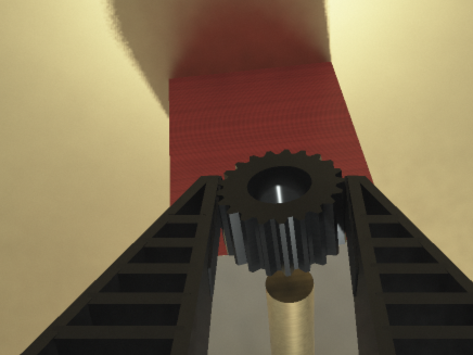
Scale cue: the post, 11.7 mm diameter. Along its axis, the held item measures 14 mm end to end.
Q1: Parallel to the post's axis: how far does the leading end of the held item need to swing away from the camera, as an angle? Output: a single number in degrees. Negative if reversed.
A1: 9
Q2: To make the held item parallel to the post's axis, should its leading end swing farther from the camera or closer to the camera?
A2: farther
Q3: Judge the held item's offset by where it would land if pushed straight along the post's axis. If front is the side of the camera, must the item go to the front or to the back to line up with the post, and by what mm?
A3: To the front, 3.2 mm.
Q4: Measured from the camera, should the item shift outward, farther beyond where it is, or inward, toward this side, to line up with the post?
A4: Inward
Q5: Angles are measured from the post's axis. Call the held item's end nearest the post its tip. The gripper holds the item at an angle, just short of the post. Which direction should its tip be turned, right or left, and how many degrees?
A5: Left, 3 degrees
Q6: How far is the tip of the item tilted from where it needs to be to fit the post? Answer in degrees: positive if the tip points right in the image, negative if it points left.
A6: +3°
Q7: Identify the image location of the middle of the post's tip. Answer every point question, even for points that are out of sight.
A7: (289, 283)
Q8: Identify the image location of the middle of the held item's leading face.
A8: (285, 233)
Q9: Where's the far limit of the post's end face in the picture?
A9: (288, 264)
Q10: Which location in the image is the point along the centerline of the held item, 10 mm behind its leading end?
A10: (281, 198)
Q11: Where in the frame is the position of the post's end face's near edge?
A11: (290, 303)
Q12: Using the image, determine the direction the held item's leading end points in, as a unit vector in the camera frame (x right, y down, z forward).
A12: [0.10, 0.84, 0.54]
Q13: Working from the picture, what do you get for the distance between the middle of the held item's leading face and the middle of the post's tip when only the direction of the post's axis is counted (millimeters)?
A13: 14.0 mm
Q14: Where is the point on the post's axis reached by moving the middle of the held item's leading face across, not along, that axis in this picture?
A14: (287, 244)
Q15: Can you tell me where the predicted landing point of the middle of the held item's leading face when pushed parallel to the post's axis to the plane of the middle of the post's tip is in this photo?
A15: (287, 272)
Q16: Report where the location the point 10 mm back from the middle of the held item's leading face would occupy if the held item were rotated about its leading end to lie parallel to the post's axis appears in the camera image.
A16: (284, 203)
